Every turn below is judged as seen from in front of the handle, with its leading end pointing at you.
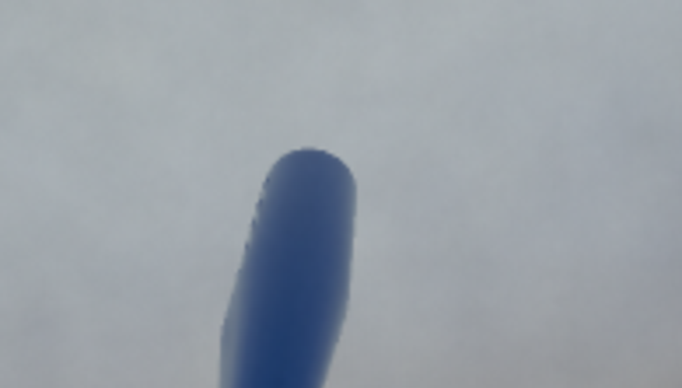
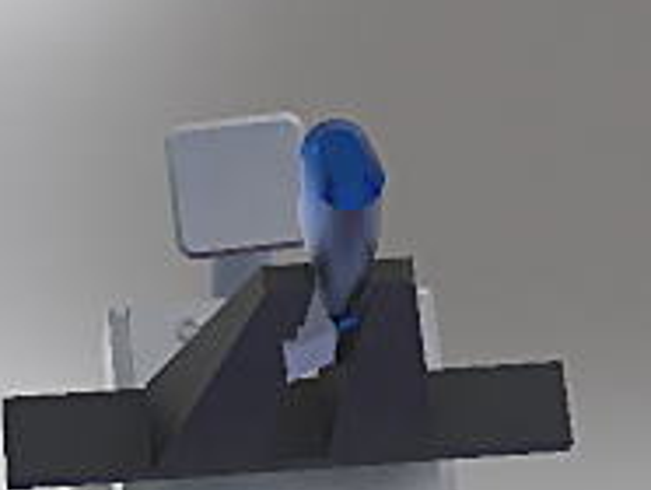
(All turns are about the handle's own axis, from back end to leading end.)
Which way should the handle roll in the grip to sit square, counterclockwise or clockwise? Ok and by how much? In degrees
20° clockwise
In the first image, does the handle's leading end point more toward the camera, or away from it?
away
